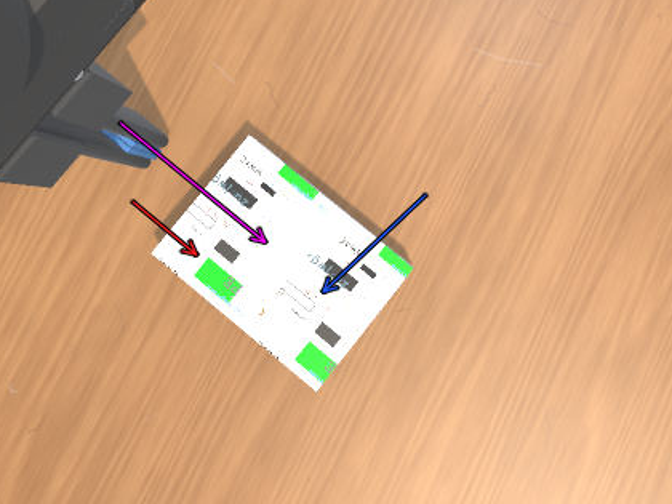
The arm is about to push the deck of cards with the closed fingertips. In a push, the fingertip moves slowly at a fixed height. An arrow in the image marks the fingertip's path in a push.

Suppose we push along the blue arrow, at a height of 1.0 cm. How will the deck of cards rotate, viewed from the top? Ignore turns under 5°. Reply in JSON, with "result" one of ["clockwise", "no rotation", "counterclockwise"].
{"result": "clockwise"}
